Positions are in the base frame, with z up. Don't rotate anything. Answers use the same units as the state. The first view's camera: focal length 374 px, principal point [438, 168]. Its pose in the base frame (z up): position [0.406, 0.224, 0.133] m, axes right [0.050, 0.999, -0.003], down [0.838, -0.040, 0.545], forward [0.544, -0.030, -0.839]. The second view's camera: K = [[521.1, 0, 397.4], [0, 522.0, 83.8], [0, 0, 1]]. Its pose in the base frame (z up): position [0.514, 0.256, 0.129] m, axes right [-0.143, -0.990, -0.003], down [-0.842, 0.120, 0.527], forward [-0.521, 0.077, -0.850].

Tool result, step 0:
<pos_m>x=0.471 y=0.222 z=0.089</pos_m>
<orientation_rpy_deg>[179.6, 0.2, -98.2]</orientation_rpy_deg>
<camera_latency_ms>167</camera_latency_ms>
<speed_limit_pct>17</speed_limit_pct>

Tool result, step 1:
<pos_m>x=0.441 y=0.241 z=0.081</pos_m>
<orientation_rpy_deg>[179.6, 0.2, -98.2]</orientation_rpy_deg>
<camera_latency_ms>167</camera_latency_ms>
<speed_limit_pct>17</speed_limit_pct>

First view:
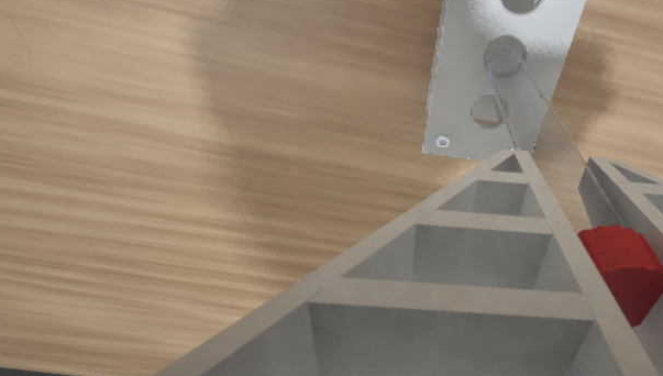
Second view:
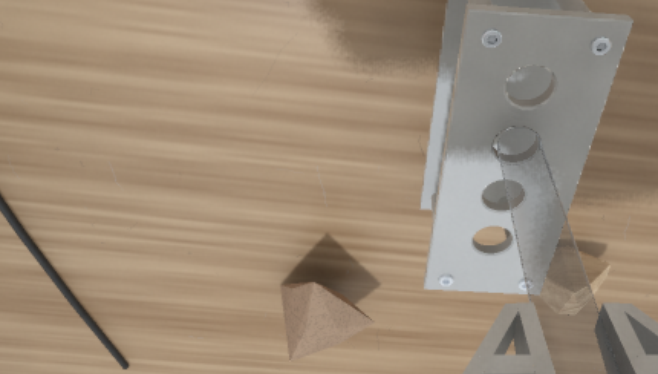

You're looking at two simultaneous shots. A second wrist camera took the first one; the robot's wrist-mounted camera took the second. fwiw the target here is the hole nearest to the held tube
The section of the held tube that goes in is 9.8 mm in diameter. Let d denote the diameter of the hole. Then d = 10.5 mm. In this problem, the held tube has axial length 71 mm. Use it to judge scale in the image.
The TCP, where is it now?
x=0.441 y=0.241 z=0.081

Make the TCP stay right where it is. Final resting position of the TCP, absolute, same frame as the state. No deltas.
x=0.441 y=0.241 z=0.081

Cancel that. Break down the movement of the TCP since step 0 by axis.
x=-0.030 y=0.019 z=-0.008
